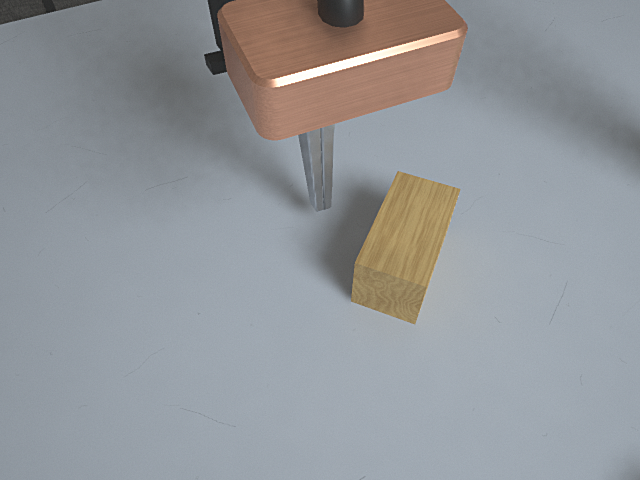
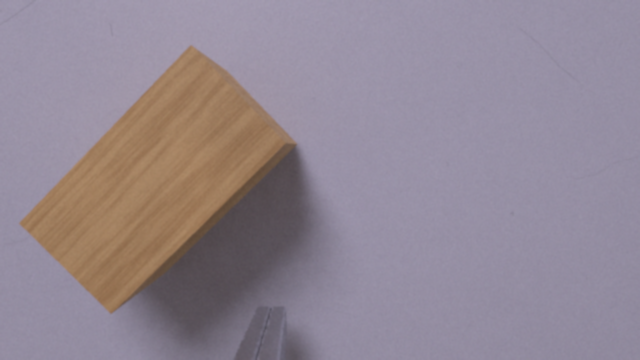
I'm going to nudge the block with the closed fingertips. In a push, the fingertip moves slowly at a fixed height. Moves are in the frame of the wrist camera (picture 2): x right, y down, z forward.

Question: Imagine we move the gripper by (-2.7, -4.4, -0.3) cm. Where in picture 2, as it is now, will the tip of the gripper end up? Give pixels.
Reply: (195, 196)

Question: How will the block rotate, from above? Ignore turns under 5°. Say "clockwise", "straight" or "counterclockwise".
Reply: straight
